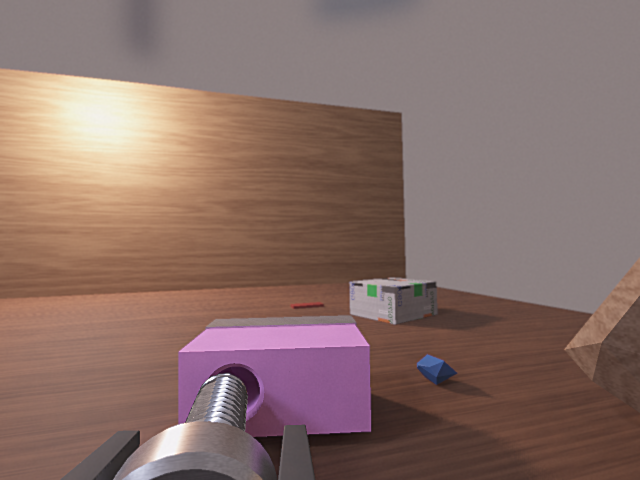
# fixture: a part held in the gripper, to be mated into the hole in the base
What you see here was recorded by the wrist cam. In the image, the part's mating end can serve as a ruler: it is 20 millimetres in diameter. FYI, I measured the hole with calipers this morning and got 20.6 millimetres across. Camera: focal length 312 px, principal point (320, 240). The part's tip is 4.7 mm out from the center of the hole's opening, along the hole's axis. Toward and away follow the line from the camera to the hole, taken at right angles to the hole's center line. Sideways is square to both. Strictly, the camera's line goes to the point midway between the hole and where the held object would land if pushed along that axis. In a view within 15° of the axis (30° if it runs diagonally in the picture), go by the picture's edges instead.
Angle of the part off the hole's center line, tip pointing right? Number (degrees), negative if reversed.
-7
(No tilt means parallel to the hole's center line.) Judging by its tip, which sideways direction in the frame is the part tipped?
Left
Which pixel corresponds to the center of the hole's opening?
(234, 393)
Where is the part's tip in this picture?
(222, 397)
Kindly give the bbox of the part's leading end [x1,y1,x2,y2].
[198, 374, 246, 421]
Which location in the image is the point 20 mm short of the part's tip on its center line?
(215, 426)
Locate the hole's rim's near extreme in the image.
(245, 370)
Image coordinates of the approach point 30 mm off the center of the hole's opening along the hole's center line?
(212, 436)
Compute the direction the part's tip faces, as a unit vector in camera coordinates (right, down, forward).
[-0.19, 0.03, 0.98]
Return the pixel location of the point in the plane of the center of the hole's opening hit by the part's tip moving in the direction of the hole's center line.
(225, 392)
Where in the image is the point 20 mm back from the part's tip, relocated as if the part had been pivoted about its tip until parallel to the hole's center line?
(207, 426)
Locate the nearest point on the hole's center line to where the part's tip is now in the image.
(231, 398)
